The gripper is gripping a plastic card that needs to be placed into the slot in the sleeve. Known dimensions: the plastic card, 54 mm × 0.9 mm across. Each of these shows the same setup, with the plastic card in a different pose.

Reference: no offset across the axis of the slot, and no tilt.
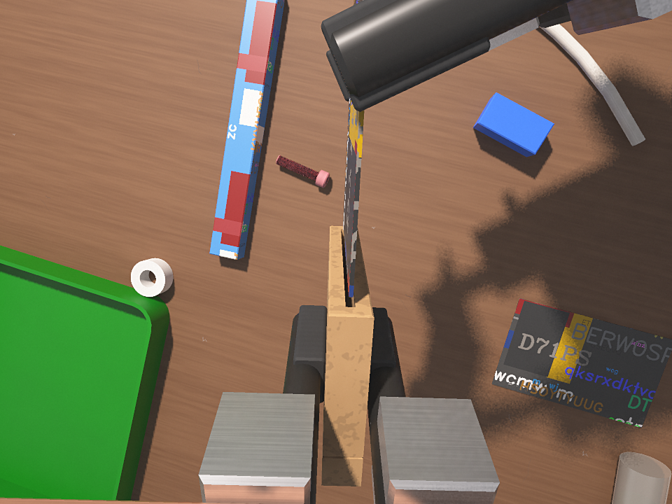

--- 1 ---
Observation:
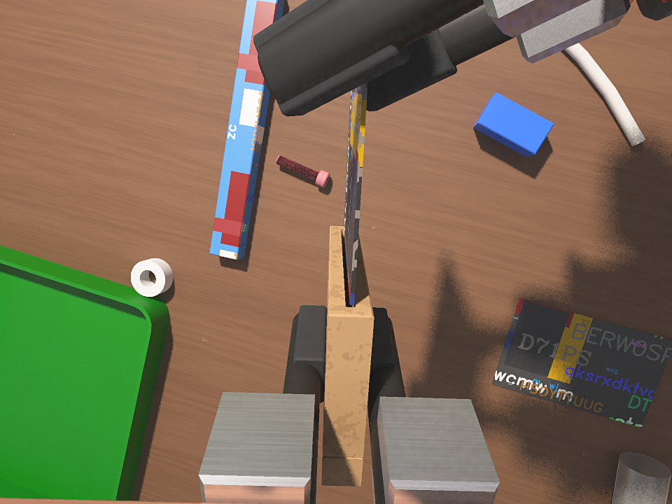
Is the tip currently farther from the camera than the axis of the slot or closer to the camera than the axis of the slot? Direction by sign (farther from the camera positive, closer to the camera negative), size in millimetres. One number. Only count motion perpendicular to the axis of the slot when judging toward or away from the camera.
-0.1
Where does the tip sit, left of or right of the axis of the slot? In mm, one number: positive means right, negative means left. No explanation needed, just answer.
0.3

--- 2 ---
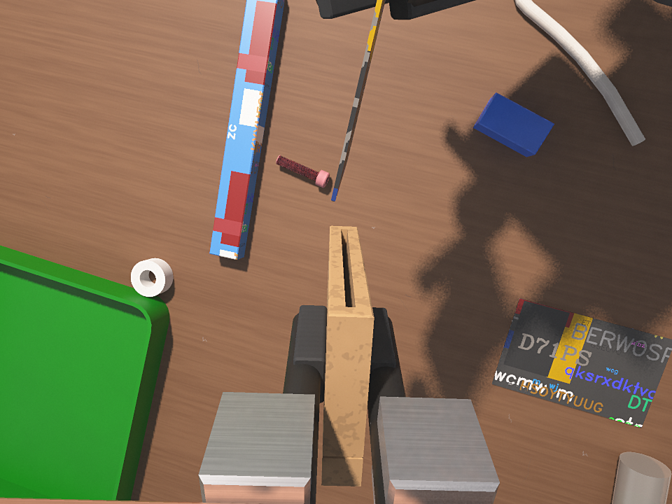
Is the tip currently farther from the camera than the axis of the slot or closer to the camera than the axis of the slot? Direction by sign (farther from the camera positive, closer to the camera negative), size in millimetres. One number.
4.6
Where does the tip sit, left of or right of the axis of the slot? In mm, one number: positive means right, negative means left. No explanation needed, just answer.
-2.5

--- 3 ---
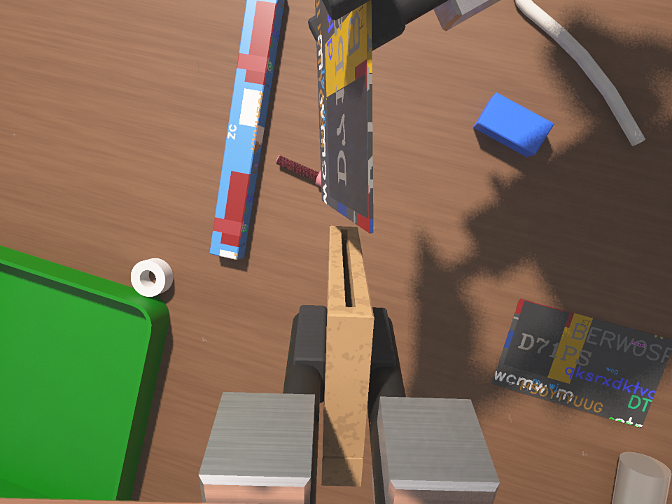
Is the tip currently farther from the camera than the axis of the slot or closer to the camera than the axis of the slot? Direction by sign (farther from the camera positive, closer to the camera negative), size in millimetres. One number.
-3.6
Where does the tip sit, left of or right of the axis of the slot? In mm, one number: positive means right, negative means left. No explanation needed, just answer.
-1.8

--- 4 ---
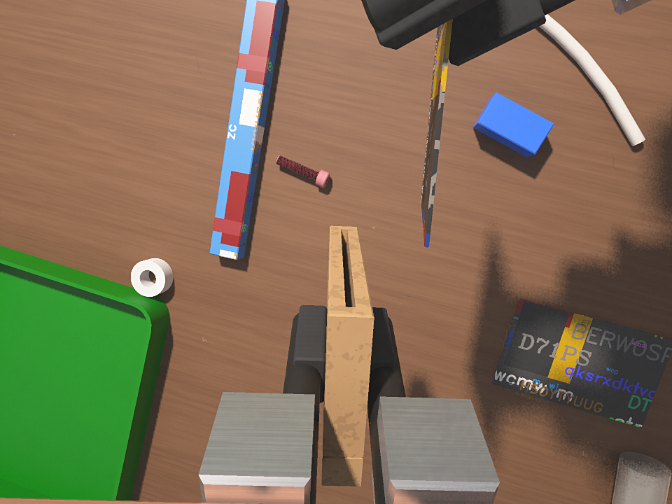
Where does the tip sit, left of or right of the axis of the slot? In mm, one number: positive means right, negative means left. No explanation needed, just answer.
18.8

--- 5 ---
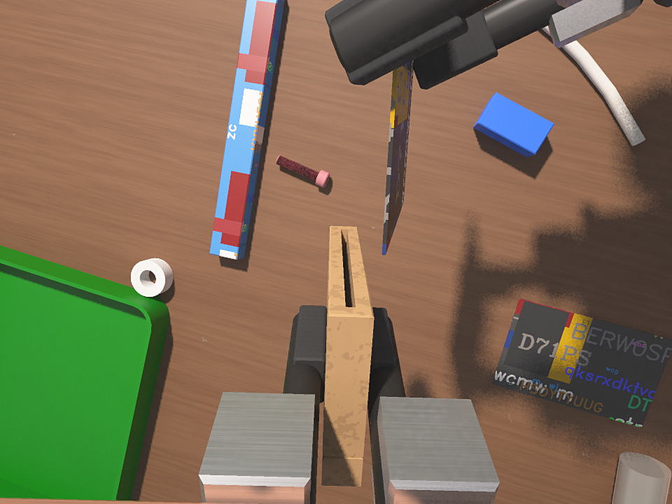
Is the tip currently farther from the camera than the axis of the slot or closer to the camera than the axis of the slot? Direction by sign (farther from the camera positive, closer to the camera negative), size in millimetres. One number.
14.7
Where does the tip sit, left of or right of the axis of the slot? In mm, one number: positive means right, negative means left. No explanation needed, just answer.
12.4

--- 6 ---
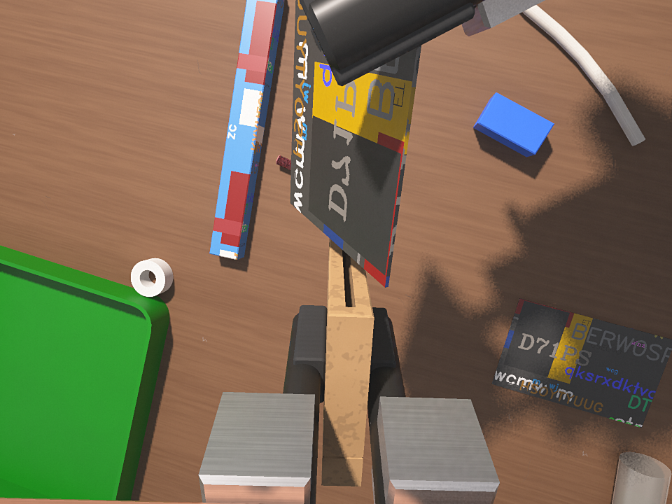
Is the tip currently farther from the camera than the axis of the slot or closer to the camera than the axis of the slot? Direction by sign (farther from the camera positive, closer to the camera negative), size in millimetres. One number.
0.1
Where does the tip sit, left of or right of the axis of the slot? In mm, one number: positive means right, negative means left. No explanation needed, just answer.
-4.5
